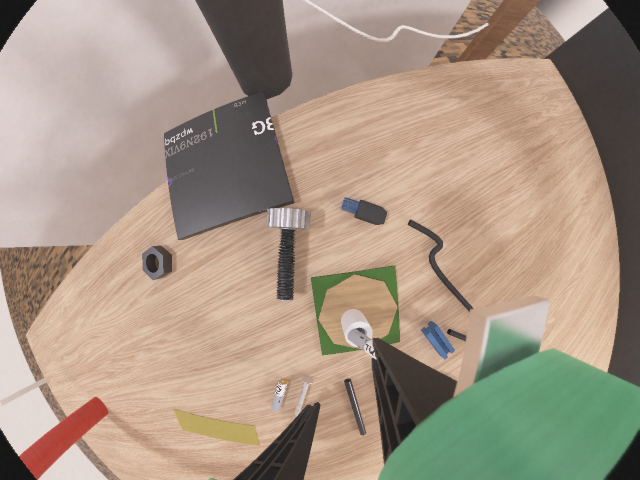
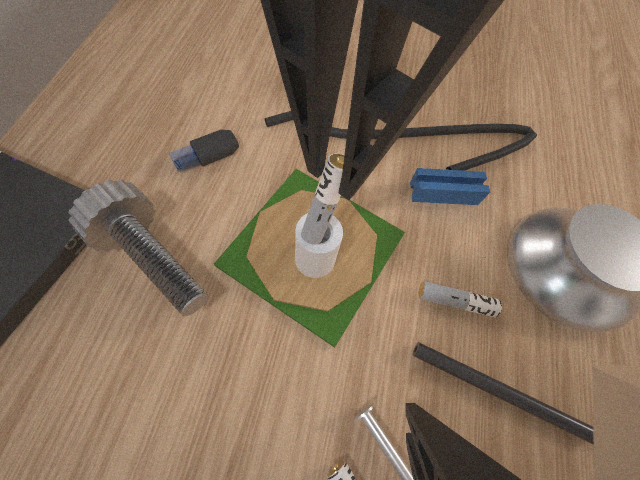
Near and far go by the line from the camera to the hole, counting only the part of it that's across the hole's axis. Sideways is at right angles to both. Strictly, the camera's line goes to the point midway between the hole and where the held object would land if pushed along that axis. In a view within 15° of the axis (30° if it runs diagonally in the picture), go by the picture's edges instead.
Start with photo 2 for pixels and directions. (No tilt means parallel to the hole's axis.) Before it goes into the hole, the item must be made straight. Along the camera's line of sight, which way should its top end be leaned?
Toward the camera

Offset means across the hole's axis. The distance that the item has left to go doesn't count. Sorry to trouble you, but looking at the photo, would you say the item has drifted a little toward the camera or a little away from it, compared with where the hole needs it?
toward

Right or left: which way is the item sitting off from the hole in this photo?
left

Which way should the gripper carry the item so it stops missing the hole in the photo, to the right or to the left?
It should carry it to the right.

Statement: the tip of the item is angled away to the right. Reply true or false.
false
